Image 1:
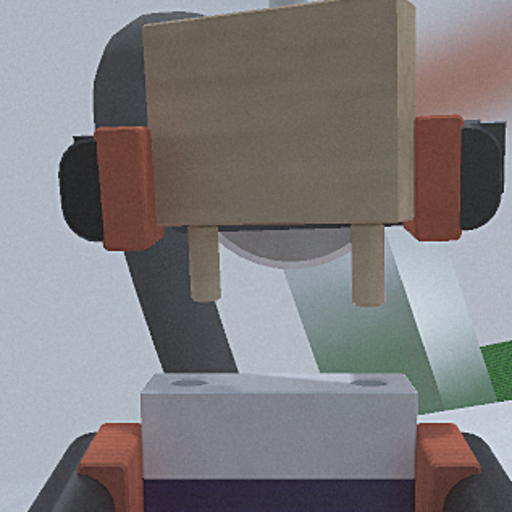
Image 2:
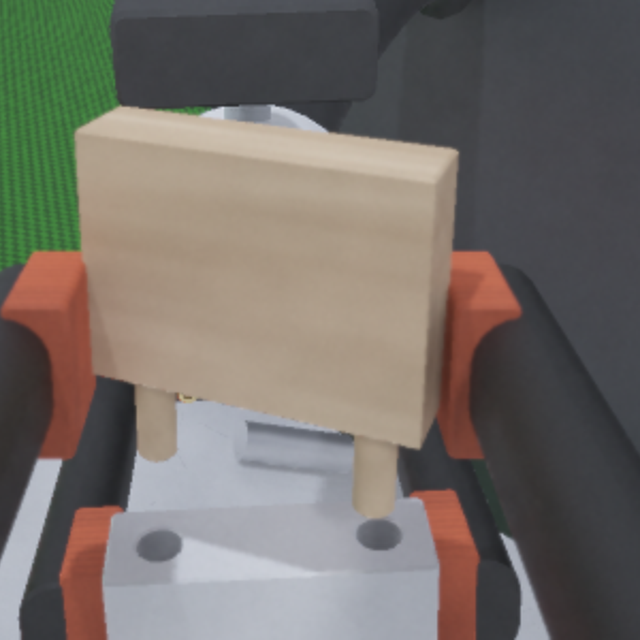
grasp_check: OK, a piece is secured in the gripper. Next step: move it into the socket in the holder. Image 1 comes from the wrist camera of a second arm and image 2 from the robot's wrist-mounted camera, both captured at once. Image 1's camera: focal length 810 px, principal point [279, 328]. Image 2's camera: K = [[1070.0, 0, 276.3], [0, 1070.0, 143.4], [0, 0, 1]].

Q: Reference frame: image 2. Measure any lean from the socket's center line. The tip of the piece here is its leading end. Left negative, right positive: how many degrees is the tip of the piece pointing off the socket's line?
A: -2°
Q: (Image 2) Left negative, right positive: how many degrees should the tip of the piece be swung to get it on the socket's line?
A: 2°
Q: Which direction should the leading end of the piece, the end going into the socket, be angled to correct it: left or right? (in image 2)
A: right
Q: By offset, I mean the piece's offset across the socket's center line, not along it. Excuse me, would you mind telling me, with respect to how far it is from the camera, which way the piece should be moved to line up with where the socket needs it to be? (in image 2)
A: Farther from the camera
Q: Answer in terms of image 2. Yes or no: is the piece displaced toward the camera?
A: Yes
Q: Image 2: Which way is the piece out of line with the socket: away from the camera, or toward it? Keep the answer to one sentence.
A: It is out of line toward the camera.
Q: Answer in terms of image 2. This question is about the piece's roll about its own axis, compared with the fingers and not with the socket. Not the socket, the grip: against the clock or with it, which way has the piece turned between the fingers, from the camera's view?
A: with
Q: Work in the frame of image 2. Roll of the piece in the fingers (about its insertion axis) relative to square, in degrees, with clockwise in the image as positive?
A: 22°
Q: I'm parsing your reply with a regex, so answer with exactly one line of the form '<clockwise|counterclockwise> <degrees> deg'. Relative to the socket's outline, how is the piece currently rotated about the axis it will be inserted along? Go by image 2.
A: clockwise 24 deg
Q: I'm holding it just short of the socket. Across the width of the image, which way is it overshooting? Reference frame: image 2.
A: To the left.
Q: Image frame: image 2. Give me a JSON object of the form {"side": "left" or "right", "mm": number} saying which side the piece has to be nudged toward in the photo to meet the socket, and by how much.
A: {"side": "right", "mm": 1}
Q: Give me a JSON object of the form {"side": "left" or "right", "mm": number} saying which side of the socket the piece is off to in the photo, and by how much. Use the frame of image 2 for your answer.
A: {"side": "left", "mm": 1}
